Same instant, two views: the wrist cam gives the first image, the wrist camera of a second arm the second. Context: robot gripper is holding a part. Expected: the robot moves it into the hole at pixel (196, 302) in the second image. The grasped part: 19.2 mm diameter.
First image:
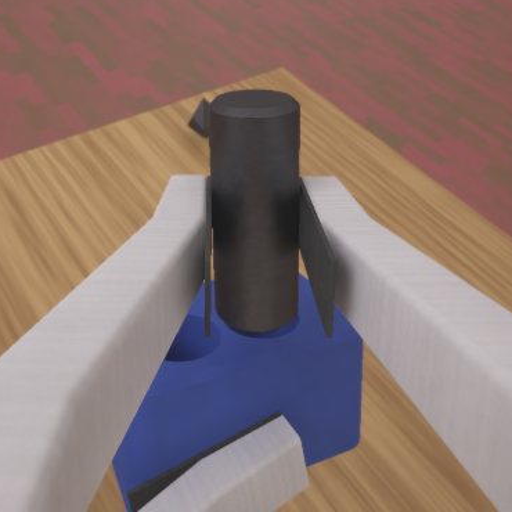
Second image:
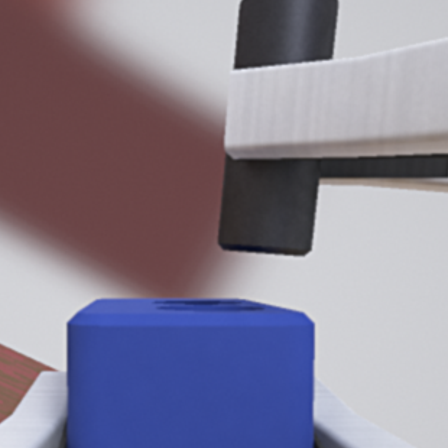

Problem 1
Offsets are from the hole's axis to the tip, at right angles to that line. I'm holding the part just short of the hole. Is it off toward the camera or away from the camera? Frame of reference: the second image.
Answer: It's off toward the camera.

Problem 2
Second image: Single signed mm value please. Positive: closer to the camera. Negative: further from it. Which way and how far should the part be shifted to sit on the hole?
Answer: -6

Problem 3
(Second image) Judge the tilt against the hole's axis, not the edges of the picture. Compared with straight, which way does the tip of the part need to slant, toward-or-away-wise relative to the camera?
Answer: Toward the camera

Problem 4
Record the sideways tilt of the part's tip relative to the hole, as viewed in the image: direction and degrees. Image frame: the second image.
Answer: Left, 5°

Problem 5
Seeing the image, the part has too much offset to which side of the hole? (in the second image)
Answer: The right
